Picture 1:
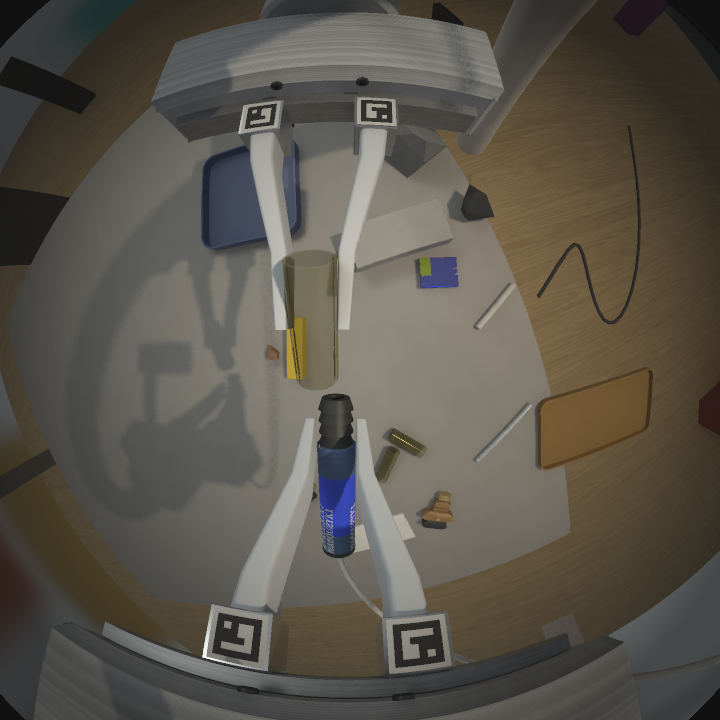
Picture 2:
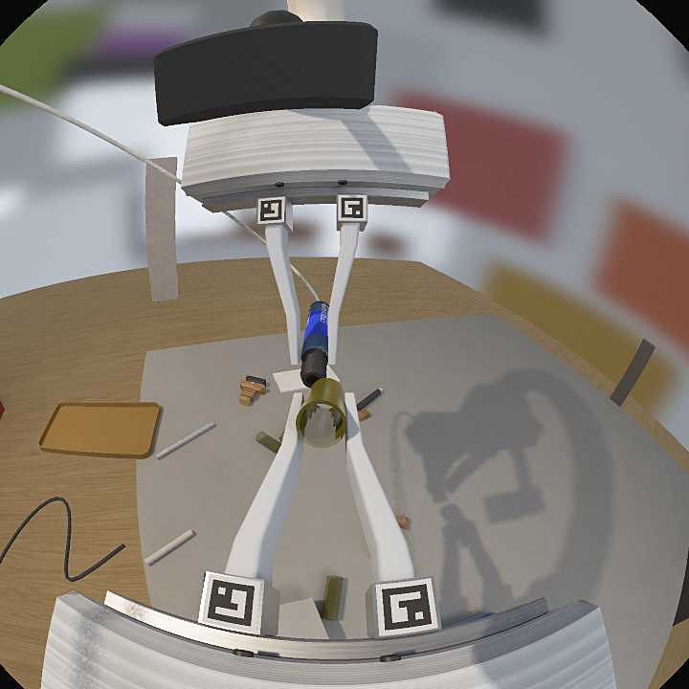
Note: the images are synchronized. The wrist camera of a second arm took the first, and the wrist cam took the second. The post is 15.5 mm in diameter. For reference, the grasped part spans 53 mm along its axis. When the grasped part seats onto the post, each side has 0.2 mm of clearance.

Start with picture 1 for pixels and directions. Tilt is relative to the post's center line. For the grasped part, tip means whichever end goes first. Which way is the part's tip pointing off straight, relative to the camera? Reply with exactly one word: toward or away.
away
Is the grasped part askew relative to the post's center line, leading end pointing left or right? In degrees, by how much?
Right, 2°
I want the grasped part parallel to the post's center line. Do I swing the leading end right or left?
Left
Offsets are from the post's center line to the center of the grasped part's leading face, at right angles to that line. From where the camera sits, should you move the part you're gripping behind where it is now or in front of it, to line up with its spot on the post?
In front
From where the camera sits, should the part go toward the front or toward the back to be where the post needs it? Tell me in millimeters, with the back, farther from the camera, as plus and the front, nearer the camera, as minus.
-3.1 mm
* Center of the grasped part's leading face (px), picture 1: [317, 375]
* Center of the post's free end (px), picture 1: [335, 397]
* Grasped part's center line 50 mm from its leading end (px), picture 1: [310, 265]
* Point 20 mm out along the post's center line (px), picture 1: [335, 350]
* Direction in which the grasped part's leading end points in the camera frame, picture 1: [-0.03, 0.74, 0.67]
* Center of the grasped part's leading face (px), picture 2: [326, 394]
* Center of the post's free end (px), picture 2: [312, 380]
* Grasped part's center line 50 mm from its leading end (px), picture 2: [321, 422]
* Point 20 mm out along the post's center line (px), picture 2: [310, 405]
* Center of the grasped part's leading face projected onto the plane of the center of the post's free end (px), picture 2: [327, 383]
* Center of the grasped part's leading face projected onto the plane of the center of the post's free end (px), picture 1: [317, 395]
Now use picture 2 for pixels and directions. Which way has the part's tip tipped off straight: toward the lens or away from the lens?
Away from the lens, by 31°.
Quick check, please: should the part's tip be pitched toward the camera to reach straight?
Yes
